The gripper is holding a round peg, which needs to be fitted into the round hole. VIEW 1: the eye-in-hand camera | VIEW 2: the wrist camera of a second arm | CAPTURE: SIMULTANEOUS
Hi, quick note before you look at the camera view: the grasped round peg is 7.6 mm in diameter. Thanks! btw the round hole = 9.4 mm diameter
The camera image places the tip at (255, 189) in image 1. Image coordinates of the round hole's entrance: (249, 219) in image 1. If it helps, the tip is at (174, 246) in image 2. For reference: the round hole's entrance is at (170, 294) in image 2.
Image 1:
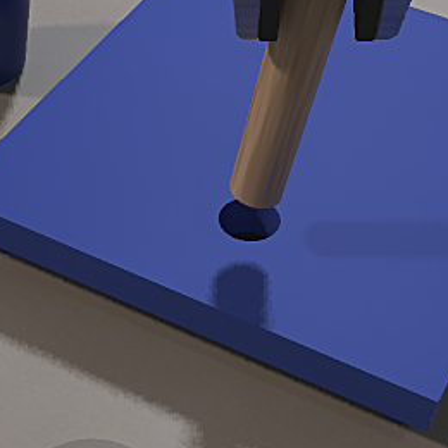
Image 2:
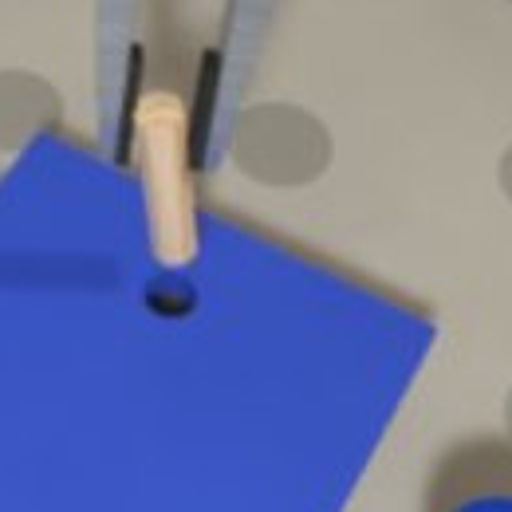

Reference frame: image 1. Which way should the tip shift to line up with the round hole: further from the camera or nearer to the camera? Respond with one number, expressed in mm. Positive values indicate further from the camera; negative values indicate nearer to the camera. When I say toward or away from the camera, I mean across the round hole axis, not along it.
4.0
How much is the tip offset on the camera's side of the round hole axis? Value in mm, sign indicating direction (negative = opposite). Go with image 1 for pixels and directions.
4.0
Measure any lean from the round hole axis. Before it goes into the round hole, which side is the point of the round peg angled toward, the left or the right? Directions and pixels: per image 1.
It's angled toward the left.
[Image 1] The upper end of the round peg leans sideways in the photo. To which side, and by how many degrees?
Right, 9°
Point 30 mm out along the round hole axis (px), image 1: (267, 34)
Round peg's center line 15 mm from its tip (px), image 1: (283, 97)
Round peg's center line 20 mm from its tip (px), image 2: (166, 179)
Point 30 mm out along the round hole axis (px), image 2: (188, 194)
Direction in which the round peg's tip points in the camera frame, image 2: [0.14, 0.55, 0.82]
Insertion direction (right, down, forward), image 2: [-0.02, 0.56, 0.83]
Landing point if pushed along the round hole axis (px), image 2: (169, 275)
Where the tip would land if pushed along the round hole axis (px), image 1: (251, 238)
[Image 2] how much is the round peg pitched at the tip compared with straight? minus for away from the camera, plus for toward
-2°
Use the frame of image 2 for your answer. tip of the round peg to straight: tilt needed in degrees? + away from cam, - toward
-2°
